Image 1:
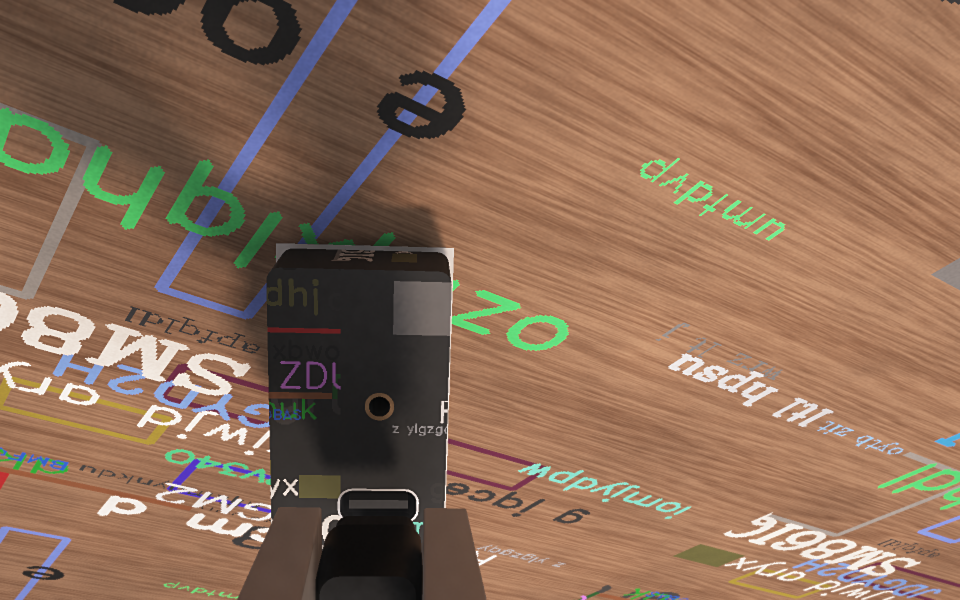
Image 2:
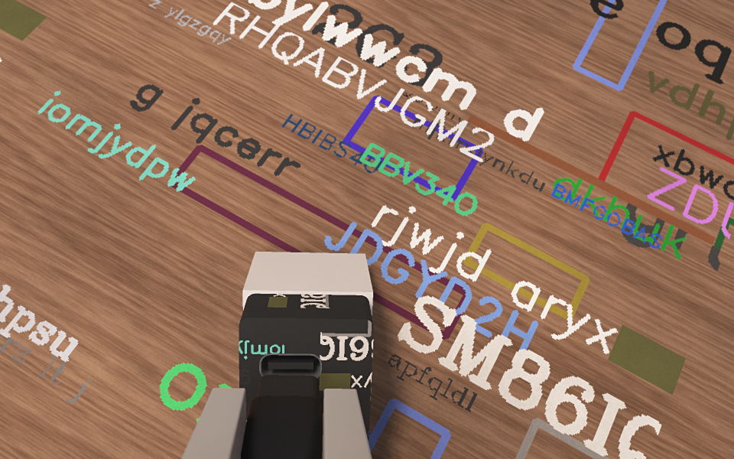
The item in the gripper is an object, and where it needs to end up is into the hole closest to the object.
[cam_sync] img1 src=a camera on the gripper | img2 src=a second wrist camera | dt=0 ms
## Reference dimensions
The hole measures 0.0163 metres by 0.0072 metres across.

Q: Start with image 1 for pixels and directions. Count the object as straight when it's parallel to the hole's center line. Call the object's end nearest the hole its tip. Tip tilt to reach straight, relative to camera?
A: 8.9° toward the camera.

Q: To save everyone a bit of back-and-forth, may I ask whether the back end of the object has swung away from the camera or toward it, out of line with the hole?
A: Toward

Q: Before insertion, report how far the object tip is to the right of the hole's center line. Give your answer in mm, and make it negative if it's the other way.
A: -0.1

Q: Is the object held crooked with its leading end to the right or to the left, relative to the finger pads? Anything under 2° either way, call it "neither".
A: neither
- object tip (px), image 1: (375,531)
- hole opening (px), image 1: (378,506)
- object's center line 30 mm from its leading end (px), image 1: (369,594)
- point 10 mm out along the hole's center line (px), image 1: (376,529)
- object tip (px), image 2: (289,385)
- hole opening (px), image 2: (290,367)
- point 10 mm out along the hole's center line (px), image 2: (288,384)
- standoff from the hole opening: 10.7 mm
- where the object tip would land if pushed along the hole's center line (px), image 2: (291,366)
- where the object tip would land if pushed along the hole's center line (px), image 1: (377,506)

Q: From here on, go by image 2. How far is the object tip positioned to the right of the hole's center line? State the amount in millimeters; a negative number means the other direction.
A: 0.1
